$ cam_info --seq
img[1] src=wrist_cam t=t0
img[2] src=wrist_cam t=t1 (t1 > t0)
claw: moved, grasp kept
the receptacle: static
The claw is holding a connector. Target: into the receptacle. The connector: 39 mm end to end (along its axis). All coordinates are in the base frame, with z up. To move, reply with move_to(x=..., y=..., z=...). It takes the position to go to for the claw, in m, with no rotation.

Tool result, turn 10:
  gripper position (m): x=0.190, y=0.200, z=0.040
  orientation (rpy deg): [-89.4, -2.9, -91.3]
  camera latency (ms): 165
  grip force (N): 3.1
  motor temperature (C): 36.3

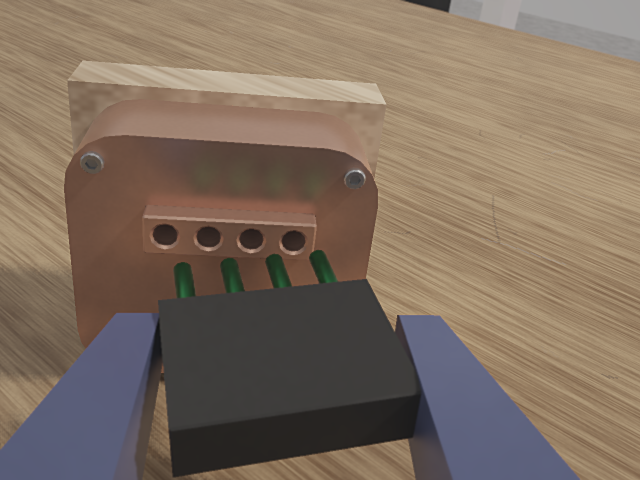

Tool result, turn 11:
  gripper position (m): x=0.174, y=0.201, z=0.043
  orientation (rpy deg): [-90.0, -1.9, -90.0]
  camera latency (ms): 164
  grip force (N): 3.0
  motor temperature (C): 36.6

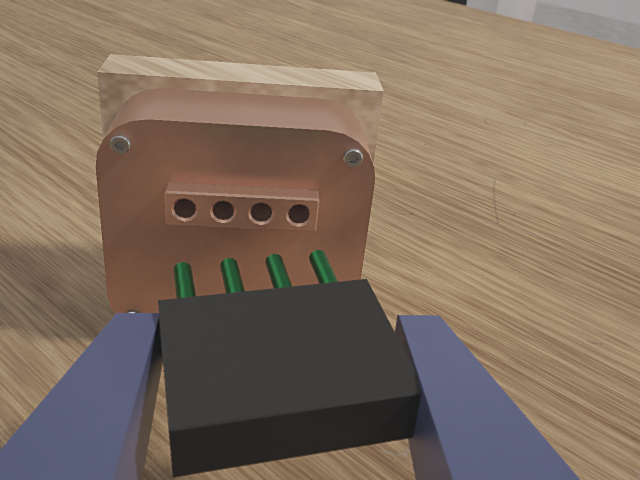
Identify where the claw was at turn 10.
x=0.190, y=0.200, z=0.040
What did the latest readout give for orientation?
[-90.0, -1.9, -90.0]
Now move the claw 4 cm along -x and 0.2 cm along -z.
move_to(x=0.134, y=0.201, z=0.041)
